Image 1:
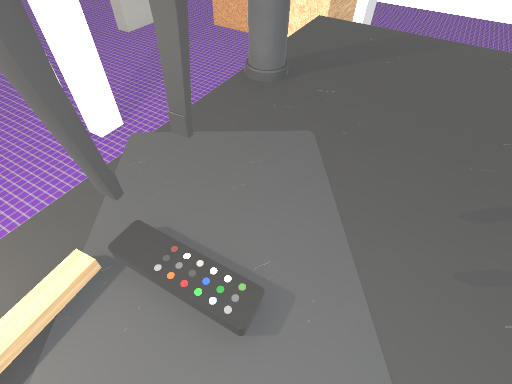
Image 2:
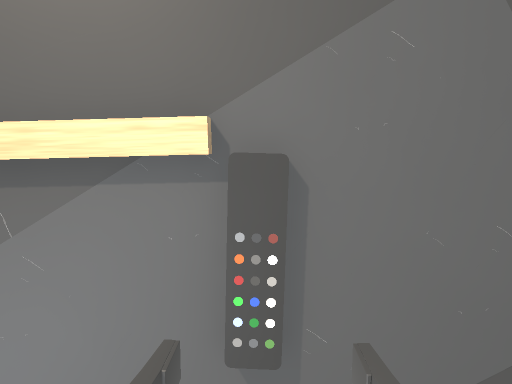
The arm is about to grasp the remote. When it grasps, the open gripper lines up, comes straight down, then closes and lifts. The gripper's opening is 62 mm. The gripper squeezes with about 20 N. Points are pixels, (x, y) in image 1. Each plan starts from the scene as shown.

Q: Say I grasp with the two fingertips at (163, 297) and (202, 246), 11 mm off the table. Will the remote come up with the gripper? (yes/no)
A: yes

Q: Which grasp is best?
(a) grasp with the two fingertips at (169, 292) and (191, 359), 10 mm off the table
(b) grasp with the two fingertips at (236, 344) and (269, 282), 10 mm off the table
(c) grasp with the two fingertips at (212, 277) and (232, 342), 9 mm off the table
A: (b)

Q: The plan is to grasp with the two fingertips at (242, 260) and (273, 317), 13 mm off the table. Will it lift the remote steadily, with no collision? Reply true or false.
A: false

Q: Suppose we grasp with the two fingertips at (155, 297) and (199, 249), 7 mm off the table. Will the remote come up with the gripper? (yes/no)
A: yes

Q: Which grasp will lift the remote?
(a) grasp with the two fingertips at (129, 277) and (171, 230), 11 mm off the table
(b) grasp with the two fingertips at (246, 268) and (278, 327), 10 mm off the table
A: (a)

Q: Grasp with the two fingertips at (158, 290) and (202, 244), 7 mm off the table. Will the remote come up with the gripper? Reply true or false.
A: true

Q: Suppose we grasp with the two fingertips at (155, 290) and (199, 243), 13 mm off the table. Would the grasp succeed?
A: Yes
